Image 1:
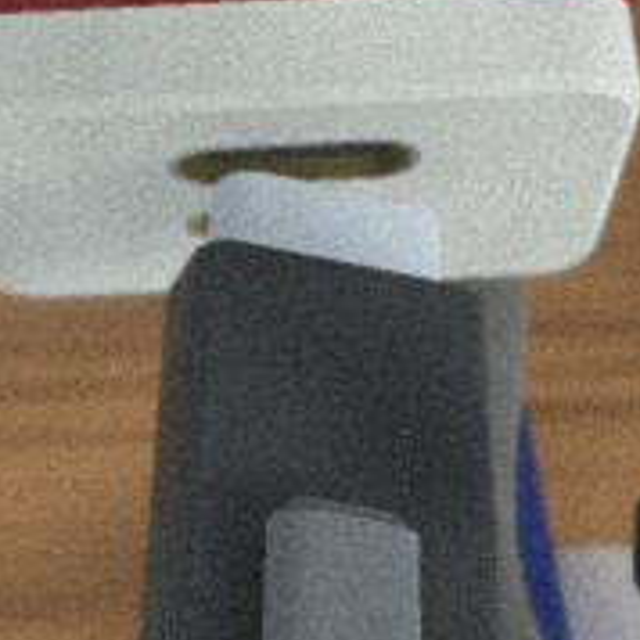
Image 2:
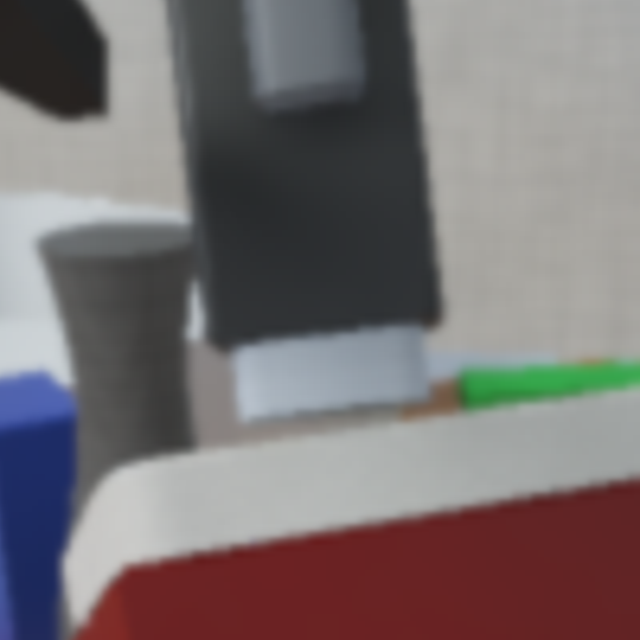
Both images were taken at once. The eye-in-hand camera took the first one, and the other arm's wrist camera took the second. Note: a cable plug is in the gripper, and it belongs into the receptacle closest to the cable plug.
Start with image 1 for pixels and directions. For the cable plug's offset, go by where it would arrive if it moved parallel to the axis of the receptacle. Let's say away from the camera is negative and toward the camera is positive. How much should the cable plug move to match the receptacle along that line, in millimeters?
-1.3 mm
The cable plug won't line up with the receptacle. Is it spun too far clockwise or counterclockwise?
It's spun 22° too far clockwise.
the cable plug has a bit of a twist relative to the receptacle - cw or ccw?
cw
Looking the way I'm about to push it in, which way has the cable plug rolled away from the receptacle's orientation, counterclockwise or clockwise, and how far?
Clockwise, 22°.
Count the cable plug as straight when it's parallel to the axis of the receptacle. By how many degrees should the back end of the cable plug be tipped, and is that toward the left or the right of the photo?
3°, toward the right.
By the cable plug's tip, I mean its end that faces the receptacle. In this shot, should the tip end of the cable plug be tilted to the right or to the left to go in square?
It should be tilted to the left.
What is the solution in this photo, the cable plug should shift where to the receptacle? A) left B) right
A
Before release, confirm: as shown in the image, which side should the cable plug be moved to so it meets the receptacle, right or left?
Left
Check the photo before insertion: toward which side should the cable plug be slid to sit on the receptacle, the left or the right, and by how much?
The left, 2.2 mm
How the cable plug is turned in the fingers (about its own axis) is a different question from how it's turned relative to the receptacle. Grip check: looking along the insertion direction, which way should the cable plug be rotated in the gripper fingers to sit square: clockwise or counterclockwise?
Clockwise
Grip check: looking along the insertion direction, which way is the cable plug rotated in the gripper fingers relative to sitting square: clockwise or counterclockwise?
Counterclockwise
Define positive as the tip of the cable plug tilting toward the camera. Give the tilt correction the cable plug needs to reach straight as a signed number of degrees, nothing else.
9
